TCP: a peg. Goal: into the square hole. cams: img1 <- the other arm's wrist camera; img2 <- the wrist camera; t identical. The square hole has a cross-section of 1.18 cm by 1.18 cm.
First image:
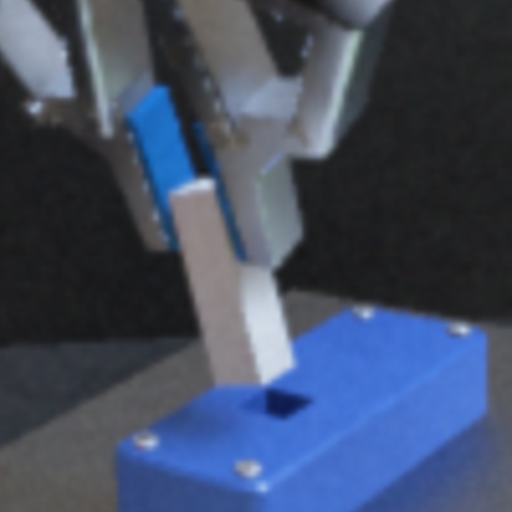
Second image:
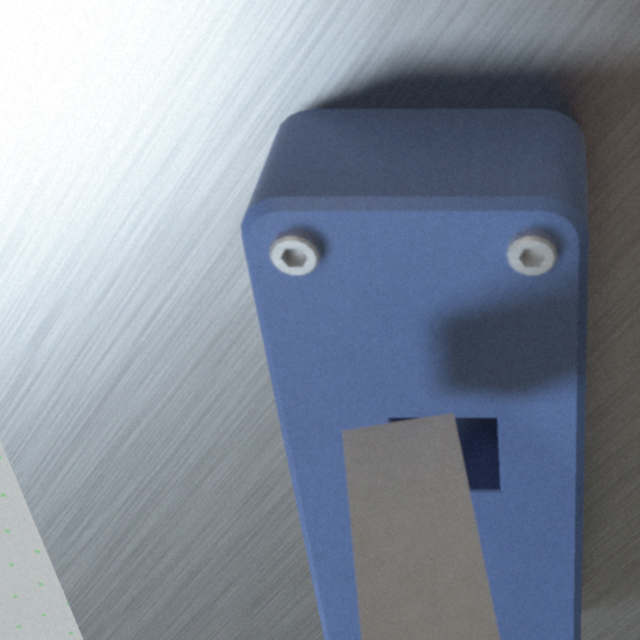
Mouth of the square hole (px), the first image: (275, 402)
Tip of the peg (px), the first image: (255, 376)
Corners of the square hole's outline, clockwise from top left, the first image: (233, 407), (266, 387), (317, 398), (284, 419)
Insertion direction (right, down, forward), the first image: [0.10, 0.96, 0.27]
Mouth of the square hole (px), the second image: (446, 455)
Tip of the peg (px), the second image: (402, 457)
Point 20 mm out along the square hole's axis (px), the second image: (430, 611)
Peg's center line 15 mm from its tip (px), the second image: (420, 582)
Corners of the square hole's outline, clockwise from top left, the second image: (389, 419), (497, 419), (500, 490), (398, 490)
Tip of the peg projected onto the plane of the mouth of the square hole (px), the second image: (413, 386)
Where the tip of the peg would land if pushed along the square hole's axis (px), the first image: (257, 425)
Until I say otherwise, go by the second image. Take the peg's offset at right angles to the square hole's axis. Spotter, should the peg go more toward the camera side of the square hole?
No
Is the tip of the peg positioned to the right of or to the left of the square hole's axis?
Left
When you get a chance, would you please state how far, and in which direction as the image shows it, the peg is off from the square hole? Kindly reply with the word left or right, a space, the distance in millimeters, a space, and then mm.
left 4.6 mm
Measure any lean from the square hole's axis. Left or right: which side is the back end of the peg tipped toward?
Right
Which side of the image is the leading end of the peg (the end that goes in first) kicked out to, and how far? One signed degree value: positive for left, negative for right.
12.5°
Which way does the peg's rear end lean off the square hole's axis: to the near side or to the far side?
Near side
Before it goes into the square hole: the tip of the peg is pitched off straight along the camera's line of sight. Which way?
Away from the lens
